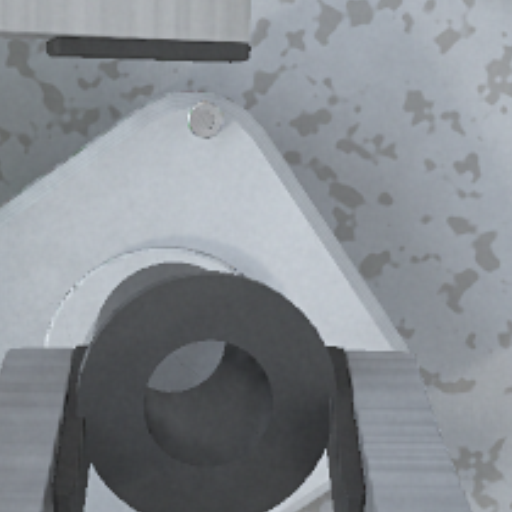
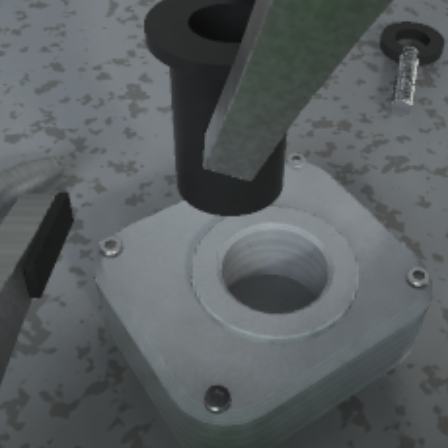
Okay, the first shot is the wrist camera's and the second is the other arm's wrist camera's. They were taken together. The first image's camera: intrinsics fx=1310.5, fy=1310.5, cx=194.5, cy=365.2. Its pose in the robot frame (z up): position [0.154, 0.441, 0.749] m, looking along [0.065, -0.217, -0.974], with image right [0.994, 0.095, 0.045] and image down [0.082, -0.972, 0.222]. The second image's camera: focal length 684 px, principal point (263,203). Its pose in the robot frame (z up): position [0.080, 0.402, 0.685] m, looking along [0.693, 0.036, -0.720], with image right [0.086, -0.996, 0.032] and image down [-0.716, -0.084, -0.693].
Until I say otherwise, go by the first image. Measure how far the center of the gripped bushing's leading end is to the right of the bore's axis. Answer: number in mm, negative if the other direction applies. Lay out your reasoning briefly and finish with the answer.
Leading end at (172,340), bore at (164,370)
Gap along the axis ≈ 21.7 mm
Pushed straight in, it lands at (167,305)
Its miss has a component of 3.4 px to the right
Scale that way ≈ 7.83 px/mm
Offset = 3.4 / 7.83 = 0.4 mm
Answer: 0.4

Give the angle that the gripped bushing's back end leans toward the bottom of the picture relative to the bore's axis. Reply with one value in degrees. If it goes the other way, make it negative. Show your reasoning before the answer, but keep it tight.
Leading end at (172,340)
20 mm back along its center line: (196,383)
If it were straight, that would be at (178,382)
The difference has a component of 0.8 px toward the bottom of the picture
At about 10.12 px/mm, that's 0.8 / 10.12 = 0.1 mm
Its back end leans asin(0.1 / 20) = 0° that way
Answer: 0

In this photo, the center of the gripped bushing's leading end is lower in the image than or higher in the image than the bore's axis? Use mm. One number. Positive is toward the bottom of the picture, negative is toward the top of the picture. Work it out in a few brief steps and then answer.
Leading end at (172,340), bore at (164,370)
Gap along the axis ≈ 21.7 mm
Pushed straight in, it lands at (167,305)
Its miss has a component of 64.5 px toward the top of the picture
Scale that way ≈ 7.67 px/mm
Offset = 64.5 / 7.67 = 8.4 mm
Answer: -8.4

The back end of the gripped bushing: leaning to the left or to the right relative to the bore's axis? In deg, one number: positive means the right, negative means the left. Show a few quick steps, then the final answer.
Leading end at (172,340)
20 mm back along its center line: (196,383)
If it were straight, that would be at (178,382)
The difference has a component of 17.9 px to the right
At about 10.4 px/mm, that's 17.9 / 10.4 = 1.7 mm
Its back end leans asin(1.7 / 20) = 5° that way, so its leading end points to the left
Answer: 5
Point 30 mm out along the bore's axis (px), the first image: (171,434)
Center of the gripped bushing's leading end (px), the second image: (230,180)
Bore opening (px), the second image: (275,265)
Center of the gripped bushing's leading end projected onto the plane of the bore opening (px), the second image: (230,263)
